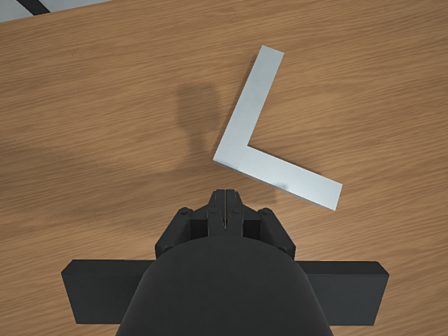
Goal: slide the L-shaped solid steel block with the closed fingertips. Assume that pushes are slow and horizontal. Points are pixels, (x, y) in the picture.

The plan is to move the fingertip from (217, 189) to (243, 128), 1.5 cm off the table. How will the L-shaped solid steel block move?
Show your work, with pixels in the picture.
In the picture, it goes mostly up.
The center of mass is at (262, 136).
The push's line passes left of the center of mass.
Pushing up, left of the center of mass, turns it clockwise.
Answer: It slides, and turns clockwise by about 20° (seen from above).
